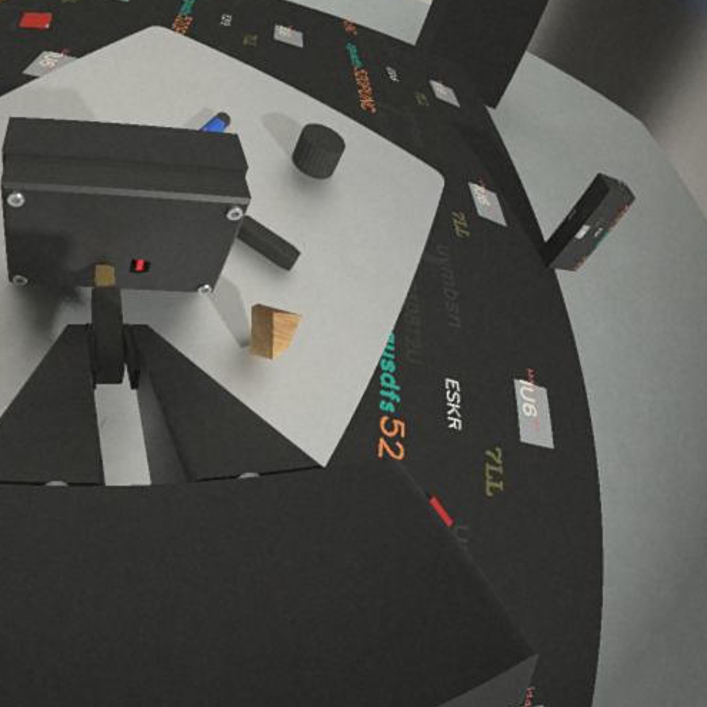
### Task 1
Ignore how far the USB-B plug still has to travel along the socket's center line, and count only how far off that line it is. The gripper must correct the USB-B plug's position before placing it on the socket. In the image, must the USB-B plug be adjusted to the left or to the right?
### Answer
To the right

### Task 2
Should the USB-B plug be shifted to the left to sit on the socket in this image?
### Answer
No

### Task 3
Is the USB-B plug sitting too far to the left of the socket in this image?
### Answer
Yes

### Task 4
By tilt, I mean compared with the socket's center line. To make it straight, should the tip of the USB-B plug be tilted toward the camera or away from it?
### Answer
The tip should be tilted 2.9° toward the camera.

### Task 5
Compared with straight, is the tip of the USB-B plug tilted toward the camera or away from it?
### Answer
The tip is tilted 2.9° away from the camera.

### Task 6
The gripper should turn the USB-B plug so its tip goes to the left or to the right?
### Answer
So the tip goes to the right.
